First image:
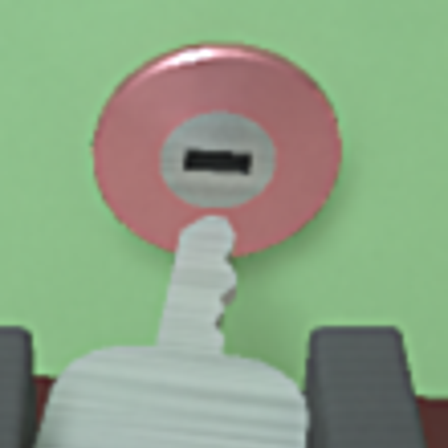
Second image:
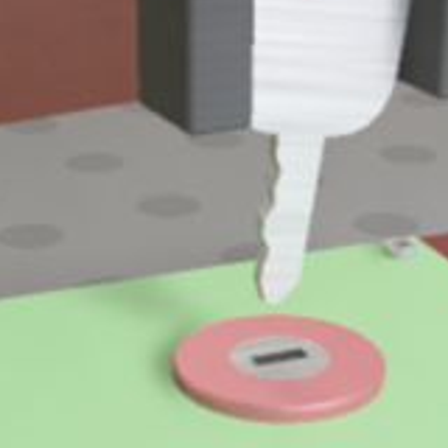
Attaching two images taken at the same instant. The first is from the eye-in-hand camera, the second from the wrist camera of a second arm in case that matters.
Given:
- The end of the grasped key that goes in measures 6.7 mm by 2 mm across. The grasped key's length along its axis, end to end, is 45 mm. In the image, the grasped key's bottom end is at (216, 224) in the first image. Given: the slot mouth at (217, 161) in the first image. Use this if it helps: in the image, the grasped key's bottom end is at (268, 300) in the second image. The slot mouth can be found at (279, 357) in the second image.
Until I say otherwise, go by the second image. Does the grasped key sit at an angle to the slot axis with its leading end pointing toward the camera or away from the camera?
toward
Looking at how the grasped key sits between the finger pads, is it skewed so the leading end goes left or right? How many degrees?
left, 10°
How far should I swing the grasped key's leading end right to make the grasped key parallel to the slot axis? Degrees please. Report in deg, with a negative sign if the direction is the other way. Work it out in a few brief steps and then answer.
Leading end at (268, 300)
30 mm back along its center line: (308, 62)
If it were straight, that would be at (275, 65)
The difference has a component of 33.7 px right
At about 8.46 px/mm, that's 33.7 / 8.46 = 4.0 mm
Its rear end leans asin(4.0 / 30) = 8° that way, so its leading end points left
Answer: 8
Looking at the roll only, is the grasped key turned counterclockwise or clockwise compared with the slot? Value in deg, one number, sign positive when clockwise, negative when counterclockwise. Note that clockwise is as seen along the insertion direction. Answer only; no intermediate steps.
-5
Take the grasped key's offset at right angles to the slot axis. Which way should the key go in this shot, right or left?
It should go right.
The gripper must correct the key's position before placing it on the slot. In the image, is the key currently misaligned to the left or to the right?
To the left
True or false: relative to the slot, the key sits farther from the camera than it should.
True
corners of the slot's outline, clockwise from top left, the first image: (185, 148), (253, 153), (250, 174), (182, 169)
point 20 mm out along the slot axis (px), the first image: (228, 276)
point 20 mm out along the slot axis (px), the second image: (284, 208)
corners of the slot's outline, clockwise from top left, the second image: (248, 357), (301, 348), (310, 357), (257, 366)
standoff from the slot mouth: 6.4 mm
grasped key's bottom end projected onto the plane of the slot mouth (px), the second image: (267, 345)
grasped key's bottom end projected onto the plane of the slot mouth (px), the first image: (213, 190)
